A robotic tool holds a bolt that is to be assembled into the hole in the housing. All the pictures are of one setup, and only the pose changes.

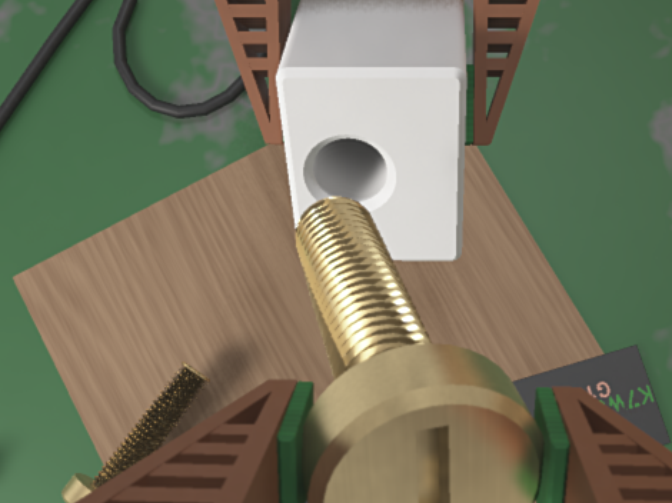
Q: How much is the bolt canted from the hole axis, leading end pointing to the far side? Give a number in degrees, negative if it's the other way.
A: +13.3
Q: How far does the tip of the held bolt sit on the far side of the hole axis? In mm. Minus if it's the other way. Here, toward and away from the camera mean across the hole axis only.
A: -4.2
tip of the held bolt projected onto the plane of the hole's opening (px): (346, 158)
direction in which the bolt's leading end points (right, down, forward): [-0.24, -0.51, 0.83]

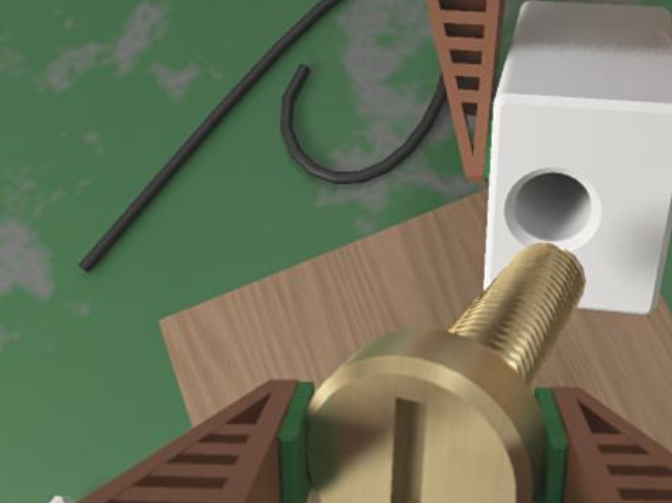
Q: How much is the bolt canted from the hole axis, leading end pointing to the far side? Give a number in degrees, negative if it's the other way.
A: +11.8
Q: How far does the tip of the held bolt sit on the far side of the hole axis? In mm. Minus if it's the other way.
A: +4.5
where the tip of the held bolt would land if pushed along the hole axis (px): (551, 230)
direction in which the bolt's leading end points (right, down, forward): [0.35, -0.36, 0.87]

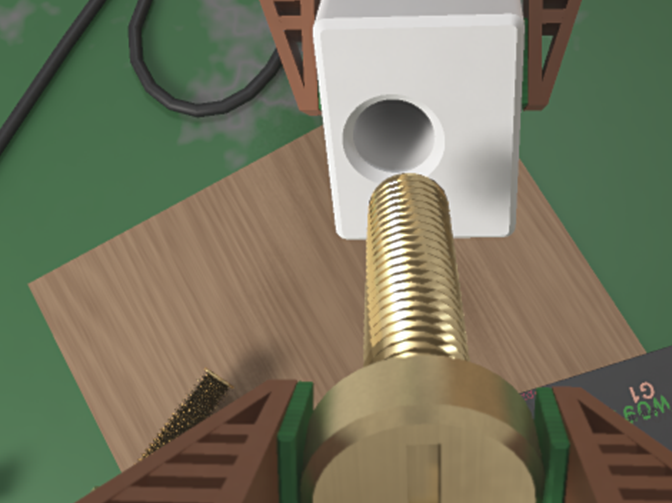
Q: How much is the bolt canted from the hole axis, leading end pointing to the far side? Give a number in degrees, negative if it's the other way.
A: +5.3
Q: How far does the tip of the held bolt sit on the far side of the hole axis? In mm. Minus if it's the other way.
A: +6.2
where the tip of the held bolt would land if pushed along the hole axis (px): (410, 170)
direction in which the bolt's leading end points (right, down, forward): [-0.04, -0.59, 0.81]

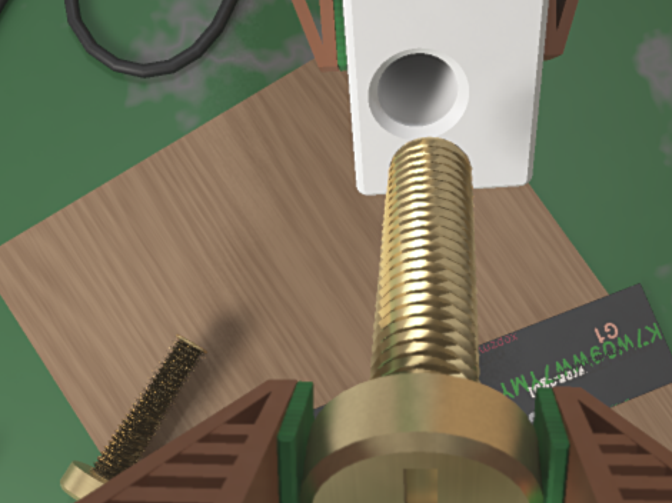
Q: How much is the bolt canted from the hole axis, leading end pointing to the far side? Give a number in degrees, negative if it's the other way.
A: +1.1
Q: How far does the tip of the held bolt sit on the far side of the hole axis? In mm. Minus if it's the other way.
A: +3.1
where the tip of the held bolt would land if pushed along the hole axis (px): (419, 109)
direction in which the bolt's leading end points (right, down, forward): [0.02, -0.69, 0.72]

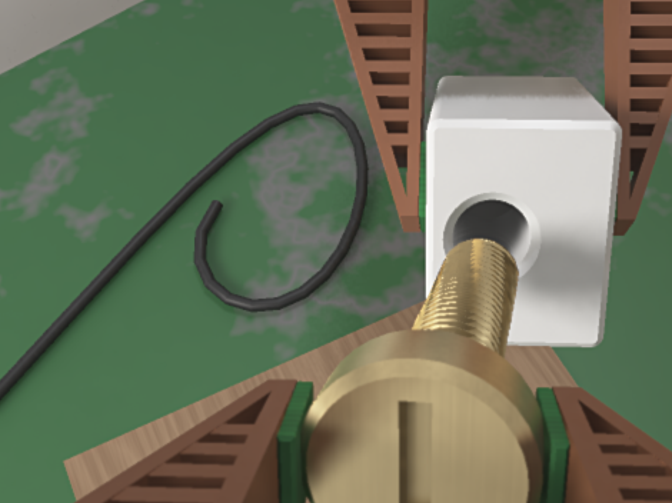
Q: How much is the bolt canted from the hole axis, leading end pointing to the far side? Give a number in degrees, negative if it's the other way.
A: +1.0
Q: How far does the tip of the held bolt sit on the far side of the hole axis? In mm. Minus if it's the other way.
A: +3.8
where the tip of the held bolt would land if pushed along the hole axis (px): (479, 258)
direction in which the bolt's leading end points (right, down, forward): [0.16, -0.38, 0.91]

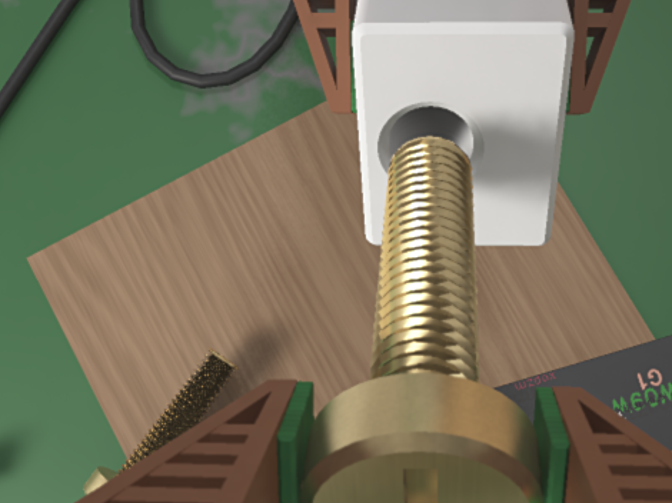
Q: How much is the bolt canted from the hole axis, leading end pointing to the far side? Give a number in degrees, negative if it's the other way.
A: 0.0
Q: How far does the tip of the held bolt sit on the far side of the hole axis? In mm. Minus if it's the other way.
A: 0.0
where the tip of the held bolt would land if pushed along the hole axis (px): (430, 149)
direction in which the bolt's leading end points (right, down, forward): [0.02, -0.69, 0.72]
